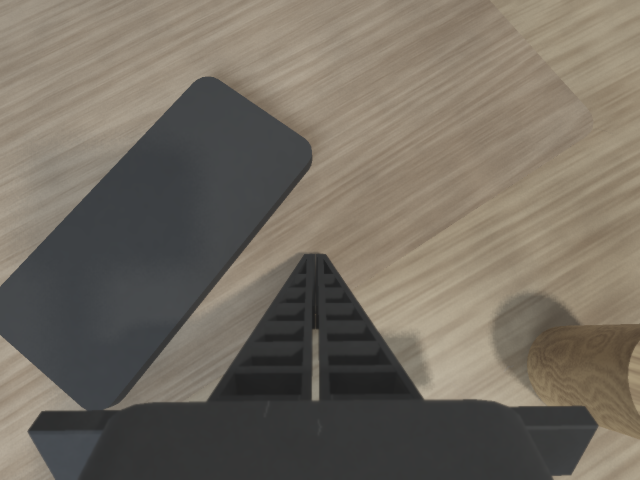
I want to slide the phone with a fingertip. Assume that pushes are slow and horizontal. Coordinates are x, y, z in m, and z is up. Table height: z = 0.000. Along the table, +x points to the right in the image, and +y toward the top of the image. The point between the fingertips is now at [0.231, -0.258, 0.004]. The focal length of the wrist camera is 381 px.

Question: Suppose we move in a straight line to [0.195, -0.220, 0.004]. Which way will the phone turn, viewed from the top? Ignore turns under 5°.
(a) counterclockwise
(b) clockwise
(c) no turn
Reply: a

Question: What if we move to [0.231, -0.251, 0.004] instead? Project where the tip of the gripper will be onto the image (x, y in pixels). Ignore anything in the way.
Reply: [315, 248]

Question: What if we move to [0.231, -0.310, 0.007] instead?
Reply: [314, 395]
